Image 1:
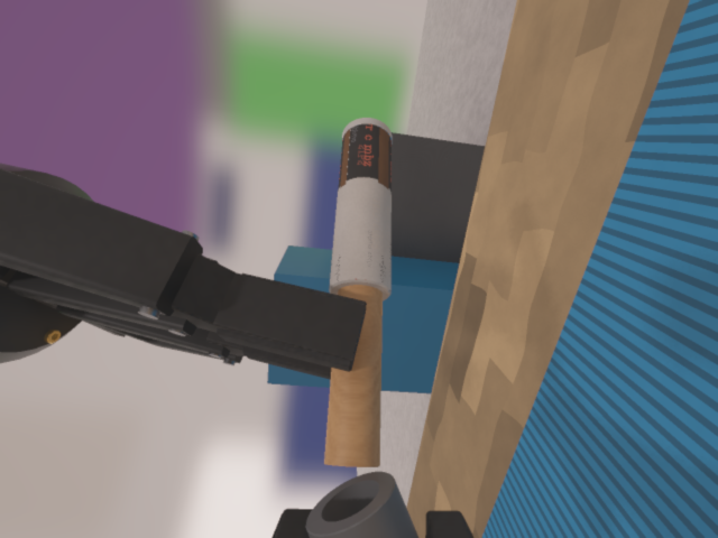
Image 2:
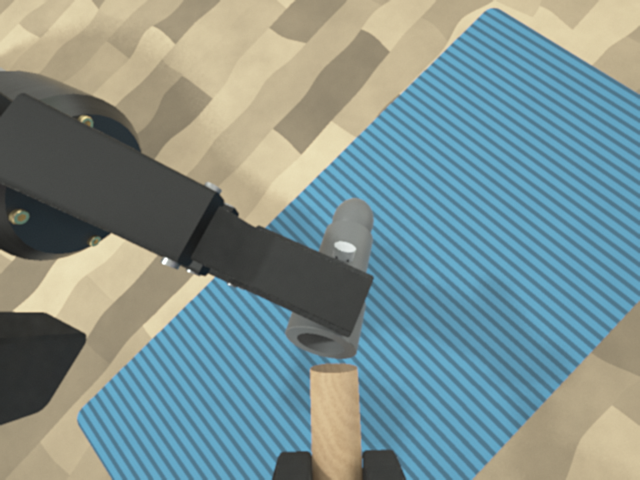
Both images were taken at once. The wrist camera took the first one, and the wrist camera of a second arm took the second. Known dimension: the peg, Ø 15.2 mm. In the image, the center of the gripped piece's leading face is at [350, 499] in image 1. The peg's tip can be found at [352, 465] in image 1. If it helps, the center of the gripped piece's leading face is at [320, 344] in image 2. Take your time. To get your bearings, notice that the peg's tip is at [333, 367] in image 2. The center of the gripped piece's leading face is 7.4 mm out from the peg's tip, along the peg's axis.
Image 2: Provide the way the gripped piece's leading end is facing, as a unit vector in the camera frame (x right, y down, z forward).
[-0.26, 0.76, -0.60]
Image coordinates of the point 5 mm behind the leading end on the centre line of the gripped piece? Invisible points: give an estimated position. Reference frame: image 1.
[358, 519]
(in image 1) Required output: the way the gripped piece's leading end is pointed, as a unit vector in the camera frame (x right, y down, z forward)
[-0.40, -0.91, 0.14]
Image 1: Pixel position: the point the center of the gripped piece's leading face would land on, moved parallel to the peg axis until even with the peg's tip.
[352, 466]
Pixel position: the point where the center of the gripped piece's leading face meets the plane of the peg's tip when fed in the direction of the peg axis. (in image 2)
[320, 368]
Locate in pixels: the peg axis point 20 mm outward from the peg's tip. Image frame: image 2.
[331, 304]
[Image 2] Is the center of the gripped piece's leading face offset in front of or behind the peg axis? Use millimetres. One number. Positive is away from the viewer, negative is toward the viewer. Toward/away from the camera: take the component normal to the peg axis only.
0.0
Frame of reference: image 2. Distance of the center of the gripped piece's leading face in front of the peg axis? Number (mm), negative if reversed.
0.0
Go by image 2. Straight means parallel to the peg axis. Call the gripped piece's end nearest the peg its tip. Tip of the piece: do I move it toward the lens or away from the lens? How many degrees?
Away from the lens, 27°
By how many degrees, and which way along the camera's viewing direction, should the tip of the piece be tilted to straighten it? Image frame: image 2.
27° away from the camera
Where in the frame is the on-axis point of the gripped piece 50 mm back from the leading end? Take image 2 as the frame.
[350, 230]
